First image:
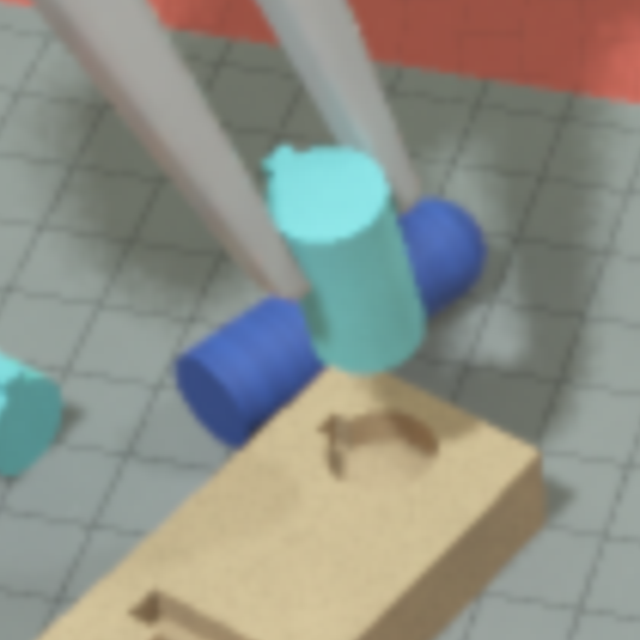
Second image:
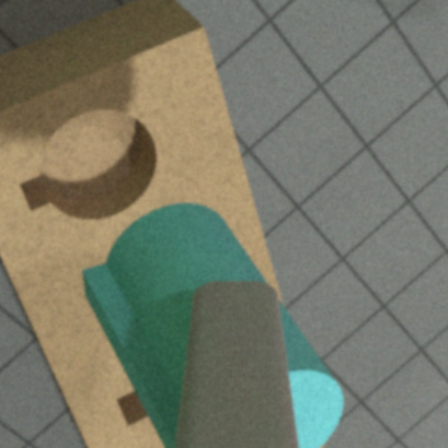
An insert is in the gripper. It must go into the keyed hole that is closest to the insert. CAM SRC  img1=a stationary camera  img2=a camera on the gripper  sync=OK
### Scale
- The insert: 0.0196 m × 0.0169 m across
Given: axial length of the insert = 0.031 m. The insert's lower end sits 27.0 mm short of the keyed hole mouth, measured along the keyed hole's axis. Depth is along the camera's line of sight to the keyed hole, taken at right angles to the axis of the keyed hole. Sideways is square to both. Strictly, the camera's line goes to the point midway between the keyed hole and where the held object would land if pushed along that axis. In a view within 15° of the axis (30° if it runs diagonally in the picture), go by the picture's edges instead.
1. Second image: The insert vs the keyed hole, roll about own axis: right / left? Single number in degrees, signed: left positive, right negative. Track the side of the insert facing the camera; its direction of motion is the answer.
-11
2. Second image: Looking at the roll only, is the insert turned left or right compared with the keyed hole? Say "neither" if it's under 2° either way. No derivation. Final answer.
right
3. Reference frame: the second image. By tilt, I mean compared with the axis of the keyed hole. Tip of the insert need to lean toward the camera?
No
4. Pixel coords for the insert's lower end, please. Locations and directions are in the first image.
(368, 328)
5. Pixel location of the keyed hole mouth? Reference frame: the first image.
(381, 450)
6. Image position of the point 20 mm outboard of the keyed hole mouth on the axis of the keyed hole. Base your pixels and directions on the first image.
(369, 358)
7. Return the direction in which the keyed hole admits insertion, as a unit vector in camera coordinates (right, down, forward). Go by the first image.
[-0.05, 0.62, 0.78]
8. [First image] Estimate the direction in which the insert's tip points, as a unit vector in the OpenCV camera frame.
[0.03, 0.51, 0.86]
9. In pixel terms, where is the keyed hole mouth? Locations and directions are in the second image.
(99, 166)
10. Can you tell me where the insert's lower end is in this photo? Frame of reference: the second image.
(168, 258)
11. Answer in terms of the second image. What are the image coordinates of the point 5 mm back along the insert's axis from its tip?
(183, 282)
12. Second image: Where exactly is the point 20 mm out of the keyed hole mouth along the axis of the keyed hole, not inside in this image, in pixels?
(144, 232)
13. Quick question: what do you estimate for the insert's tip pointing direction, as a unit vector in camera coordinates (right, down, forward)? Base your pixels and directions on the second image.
[-0.41, -0.62, 0.67]
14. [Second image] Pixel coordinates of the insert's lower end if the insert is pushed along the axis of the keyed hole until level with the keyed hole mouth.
(105, 165)
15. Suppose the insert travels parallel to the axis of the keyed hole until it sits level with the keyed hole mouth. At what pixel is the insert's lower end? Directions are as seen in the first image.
(384, 454)
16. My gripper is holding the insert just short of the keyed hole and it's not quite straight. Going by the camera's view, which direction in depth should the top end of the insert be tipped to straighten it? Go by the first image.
Away from the camera
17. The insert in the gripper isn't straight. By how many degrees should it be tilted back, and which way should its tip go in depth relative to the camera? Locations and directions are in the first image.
7°, tip toward the camera
